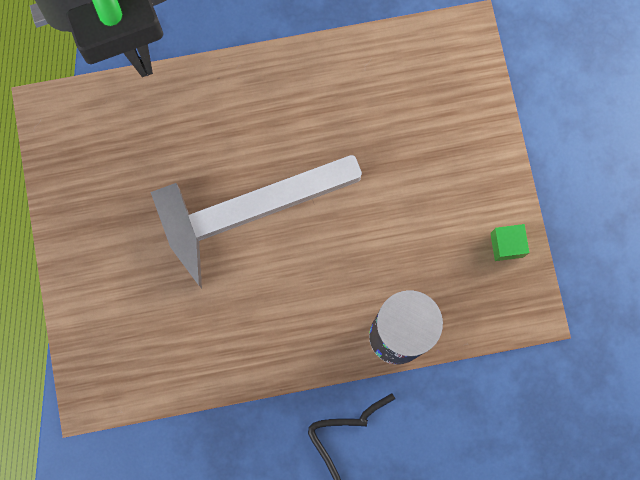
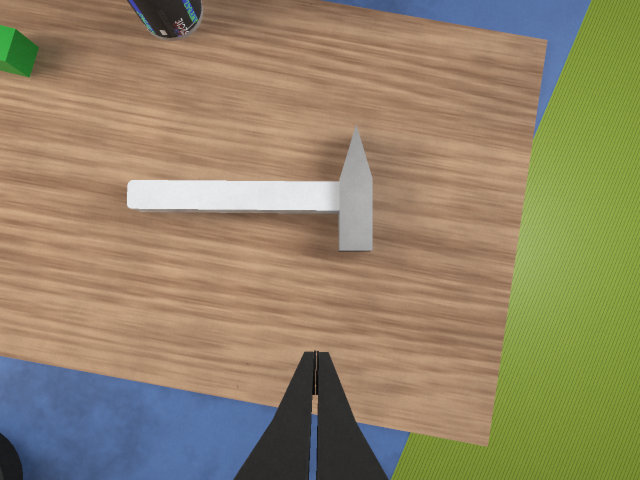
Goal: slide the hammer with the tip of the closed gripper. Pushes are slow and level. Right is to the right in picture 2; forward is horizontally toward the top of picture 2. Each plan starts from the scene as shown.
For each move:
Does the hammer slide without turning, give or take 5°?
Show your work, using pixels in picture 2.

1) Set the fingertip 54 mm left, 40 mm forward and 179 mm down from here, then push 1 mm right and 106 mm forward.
Center of mass: (342, 201)
Path: (250, 261) to (253, 134)
Looking along the push, its line passes 74 mm left of the center of mass.
Pushing on the left turns it clockwise.
Answer: No.

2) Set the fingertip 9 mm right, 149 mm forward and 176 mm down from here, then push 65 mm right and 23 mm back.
Center of mass: (342, 201)
Path: (328, 129) to (408, 156)
Looking along the push, its line passes 53 mm left of the center of mass.
Pushing on the left turns it clockwise.
Answer: No.
